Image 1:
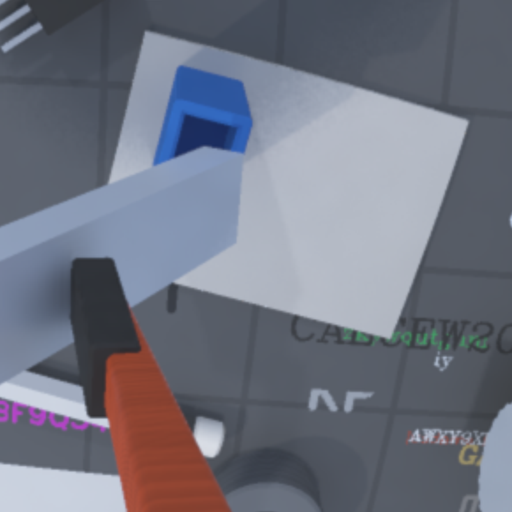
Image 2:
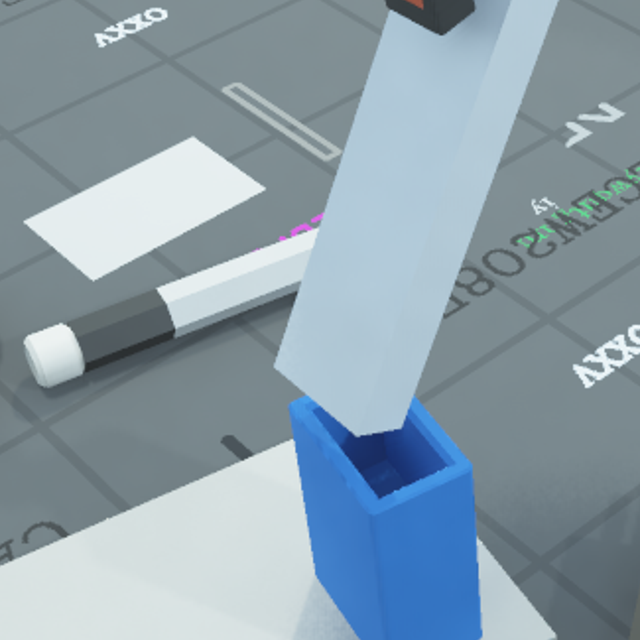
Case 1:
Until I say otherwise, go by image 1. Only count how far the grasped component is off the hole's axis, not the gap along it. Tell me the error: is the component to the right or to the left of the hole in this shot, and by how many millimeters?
To the right, 4.3 millimeters

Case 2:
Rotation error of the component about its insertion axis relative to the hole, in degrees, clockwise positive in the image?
-12

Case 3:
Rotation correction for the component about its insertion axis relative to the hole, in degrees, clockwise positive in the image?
+12

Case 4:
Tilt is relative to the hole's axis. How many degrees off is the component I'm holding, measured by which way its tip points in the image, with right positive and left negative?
27°

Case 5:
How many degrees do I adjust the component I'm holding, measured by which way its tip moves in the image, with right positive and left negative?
-27°

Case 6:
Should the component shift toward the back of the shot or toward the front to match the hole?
Toward the front

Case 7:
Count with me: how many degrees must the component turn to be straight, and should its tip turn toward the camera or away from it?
5 degrees, toward the camera.
